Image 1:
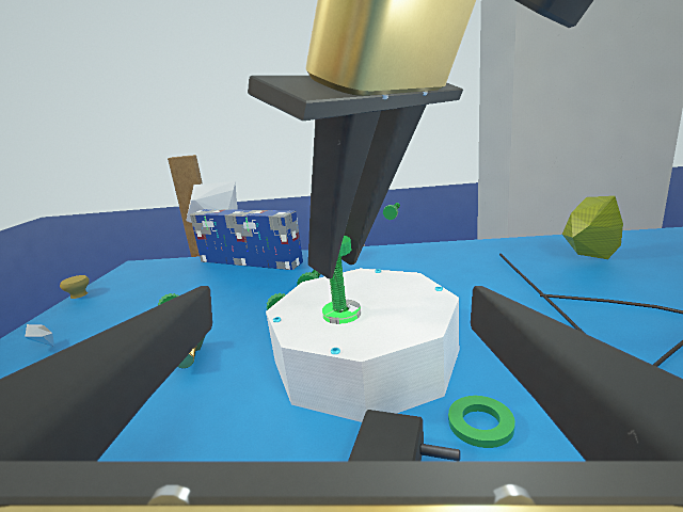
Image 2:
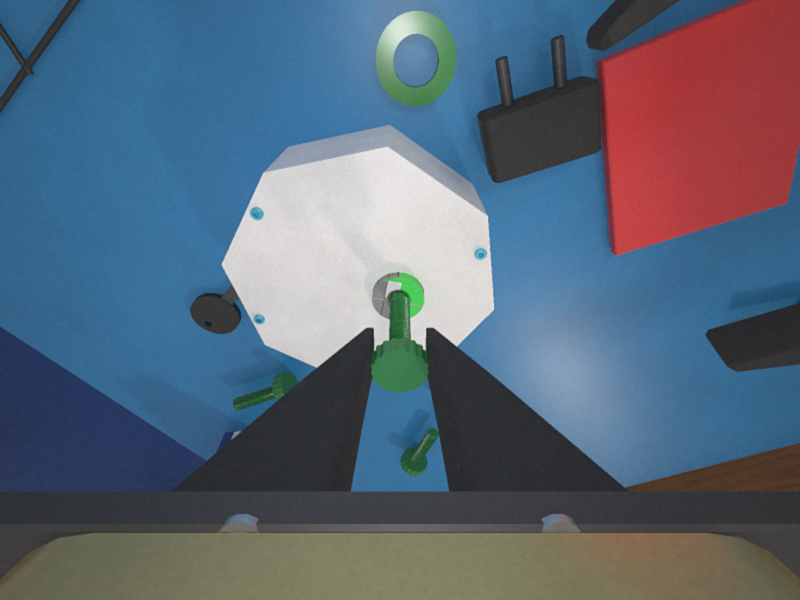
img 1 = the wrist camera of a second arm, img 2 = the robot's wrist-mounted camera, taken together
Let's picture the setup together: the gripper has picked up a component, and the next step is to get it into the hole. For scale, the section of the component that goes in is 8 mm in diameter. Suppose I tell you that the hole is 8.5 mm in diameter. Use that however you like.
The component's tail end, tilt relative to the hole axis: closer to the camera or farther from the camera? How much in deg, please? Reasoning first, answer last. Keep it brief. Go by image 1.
Tip at (339, 308)
20 mm back along its center line: (336, 274)
If it were straight, that would be at (336, 274)
The difference has a component of 0.0 px closer to the camera
At about 0.71 px/mm, that's 0.0 / 0.71 = 0.0 mm
Its tail end leans asin(0.0 / 20) = 0° that way
So: 0°
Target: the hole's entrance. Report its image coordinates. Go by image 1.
(341, 307)
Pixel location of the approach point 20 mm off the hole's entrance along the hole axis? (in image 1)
(337, 274)
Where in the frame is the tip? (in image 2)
(399, 301)
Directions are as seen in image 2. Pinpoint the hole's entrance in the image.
(398, 300)
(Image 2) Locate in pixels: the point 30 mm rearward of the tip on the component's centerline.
(399, 352)
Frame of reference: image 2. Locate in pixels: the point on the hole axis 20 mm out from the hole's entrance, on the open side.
(398, 332)
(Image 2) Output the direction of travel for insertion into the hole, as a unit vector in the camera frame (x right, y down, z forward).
[0.00, -0.58, 0.81]
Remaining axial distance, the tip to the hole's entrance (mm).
0.2 mm
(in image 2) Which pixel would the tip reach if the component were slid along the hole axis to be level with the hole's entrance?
(399, 301)
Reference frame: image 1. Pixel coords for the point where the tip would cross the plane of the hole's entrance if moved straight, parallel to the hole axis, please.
(339, 308)
